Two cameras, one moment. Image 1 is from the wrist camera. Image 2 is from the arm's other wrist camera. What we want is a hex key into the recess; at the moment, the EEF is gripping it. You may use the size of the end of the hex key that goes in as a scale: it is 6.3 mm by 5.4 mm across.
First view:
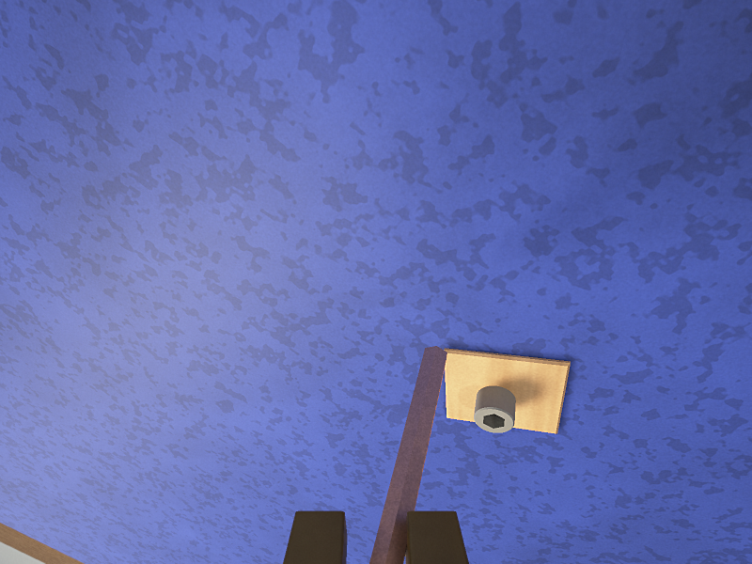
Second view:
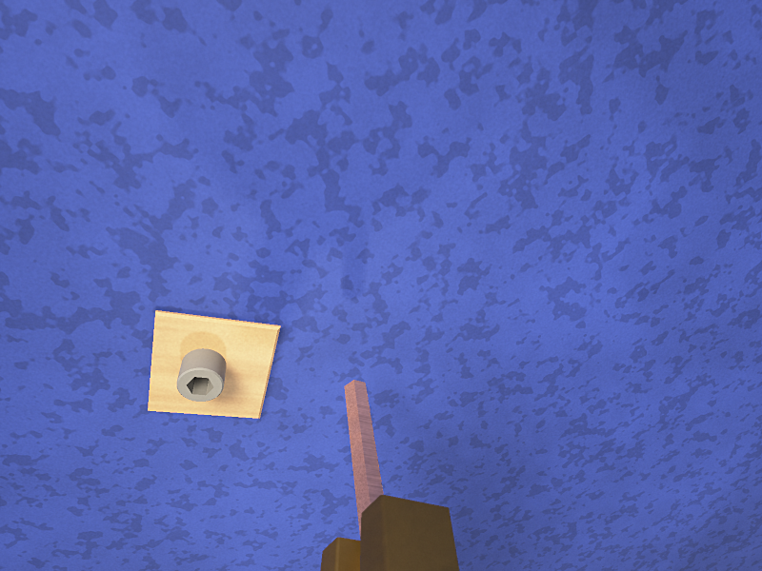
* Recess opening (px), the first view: (493, 421)
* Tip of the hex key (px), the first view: (435, 353)
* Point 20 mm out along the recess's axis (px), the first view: (488, 482)
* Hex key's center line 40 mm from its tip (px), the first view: (398, 515)
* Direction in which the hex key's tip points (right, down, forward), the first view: [0.26, -0.64, 0.72]
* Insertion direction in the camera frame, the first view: [0.26, -0.61, 0.75]
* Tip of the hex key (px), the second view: (355, 387)
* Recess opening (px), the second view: (200, 386)
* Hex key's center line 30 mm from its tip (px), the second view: (368, 486)
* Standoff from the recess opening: 11.2 mm
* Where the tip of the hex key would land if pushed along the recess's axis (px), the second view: (350, 359)
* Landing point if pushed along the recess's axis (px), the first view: (443, 322)
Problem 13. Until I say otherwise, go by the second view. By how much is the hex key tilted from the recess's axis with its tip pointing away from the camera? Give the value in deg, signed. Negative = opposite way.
1
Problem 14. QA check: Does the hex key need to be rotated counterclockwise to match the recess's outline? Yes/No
Yes
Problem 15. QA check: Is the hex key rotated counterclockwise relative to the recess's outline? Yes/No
No
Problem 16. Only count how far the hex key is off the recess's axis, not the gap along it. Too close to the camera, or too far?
Too close.
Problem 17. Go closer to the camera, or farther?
Farther.
